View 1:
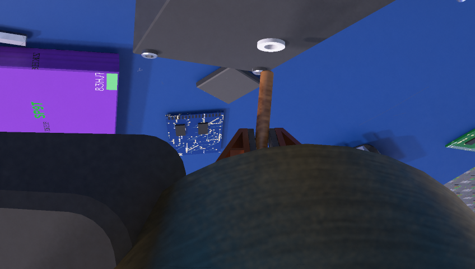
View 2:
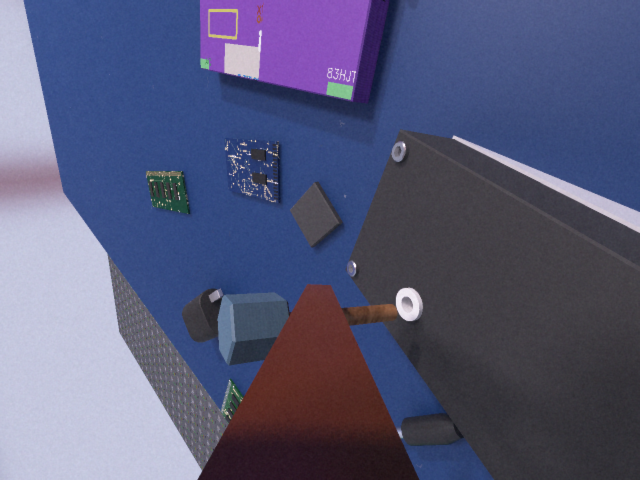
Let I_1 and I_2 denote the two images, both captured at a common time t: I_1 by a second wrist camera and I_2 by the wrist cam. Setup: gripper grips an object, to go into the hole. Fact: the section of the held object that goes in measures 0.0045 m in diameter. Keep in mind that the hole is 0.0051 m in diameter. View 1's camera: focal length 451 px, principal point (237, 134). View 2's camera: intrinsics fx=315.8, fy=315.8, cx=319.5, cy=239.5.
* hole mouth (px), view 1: (271, 47)
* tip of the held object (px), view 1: (267, 71)
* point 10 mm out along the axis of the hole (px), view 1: (270, 73)
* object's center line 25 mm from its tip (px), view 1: (261, 143)
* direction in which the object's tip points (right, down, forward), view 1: [0.09, -0.98, 0.16]
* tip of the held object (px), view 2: (393, 312)
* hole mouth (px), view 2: (407, 304)
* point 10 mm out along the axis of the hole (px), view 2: (381, 308)
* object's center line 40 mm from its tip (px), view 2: (251, 326)
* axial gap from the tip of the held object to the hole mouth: 11.0 mm
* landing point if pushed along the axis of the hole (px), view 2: (422, 306)
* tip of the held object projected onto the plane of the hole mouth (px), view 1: (267, 41)
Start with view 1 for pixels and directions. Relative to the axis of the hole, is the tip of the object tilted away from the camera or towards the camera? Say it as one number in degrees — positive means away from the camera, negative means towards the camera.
0.5
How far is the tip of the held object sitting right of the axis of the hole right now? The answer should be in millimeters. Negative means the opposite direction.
-1.3
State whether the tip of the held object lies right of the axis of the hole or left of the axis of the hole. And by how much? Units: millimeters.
left, 1.3 mm
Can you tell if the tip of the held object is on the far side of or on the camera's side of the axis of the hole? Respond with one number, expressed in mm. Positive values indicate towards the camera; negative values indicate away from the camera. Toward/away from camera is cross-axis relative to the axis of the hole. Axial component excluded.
6.0
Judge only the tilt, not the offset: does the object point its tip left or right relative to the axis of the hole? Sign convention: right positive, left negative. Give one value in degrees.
3.9
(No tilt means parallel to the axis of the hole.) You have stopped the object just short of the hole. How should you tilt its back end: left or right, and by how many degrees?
Right, 3.9°
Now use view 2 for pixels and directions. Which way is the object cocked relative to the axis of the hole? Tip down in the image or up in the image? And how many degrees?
down, 3.3°
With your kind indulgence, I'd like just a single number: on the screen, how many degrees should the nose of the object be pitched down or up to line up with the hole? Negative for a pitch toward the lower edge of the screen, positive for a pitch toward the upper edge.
+3.3°
